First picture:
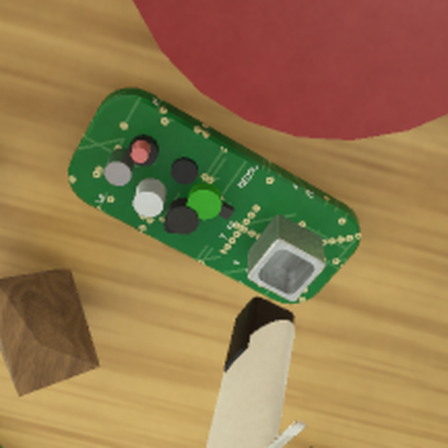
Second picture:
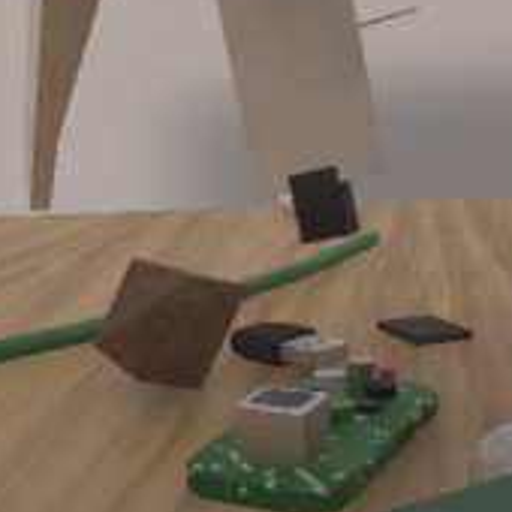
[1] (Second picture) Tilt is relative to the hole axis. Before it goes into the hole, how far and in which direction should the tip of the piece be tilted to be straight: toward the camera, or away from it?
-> 7° away from the camera

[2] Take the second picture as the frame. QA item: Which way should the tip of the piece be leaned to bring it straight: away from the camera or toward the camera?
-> The tip should be leaned 7° away from the camera.

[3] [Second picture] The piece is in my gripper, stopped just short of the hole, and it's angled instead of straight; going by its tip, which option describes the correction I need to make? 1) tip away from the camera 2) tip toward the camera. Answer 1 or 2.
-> 1

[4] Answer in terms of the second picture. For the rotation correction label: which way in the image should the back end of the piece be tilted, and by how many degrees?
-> Right, 10°

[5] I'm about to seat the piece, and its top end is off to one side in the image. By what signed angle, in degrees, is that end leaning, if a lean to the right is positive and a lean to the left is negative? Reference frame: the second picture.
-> -10°

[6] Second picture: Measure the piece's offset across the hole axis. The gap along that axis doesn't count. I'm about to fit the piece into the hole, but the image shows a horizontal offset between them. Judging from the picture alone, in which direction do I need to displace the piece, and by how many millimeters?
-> Left, 9.2 mm.

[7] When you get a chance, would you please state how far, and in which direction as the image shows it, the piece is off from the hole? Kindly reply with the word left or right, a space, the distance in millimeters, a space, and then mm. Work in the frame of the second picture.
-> right 9.2 mm

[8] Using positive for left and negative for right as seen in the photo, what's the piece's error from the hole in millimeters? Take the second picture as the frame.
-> -9.2 mm

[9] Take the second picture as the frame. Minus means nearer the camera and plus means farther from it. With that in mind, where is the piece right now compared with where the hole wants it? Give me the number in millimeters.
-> +6.4 mm

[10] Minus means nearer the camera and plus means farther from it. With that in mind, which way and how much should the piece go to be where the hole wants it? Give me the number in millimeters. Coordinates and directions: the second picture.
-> -6.4 mm
